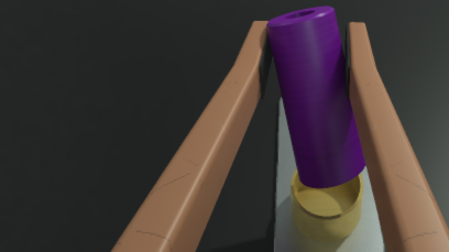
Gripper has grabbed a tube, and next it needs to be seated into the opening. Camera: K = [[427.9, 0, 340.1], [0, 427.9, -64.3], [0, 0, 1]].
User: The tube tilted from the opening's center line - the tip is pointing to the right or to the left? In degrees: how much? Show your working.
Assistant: Tip at [332, 167]
50 mm back along its center line: [303, 32]
If it were straight, that would be at [335, 53]
The difference has a component of 34.0 px to the left
At about 2.93 px/mm, that's 34.0 / 2.93 = 11.6 mm
Its upper end leans asin(11.6 / 50) = 13° that way, so its tip points to the right
Answer: 13 degrees right
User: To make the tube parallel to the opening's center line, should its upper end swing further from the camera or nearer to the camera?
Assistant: Nearer
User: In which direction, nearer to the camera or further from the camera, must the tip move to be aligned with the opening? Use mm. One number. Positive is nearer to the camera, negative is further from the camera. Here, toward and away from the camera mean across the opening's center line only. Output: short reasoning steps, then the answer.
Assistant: Tip at [332, 167], opening at [327, 183]
Gap along the axis ≈ 14.0 mm
Pushed straight in, it lands at [332, 194]
Its miss has a component of 10.8 px nearer to the camera
Scale that way ≈ 2.43 px/mm
Offset = 10.8 / 2.43 = 4.4 mm
Answer: -4.4
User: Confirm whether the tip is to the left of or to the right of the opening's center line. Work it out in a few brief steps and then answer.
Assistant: Tip at [332, 167], opening at [327, 183]
Gap along the axis ≈ 14.0 mm
Pushed straight in, it lands at [332, 194]
Its miss has a component of 5.1 px to the right
Scale that way ≈ 2.64 px/mm
Offset = 5.1 / 2.64 = 1.9 mm
Answer: Right
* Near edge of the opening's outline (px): [326, 216]
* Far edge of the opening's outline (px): [327, 155]
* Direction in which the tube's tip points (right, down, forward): [0.21, 0.98, -0.02]
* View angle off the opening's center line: 38 degrees
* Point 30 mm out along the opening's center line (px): [328, 124]
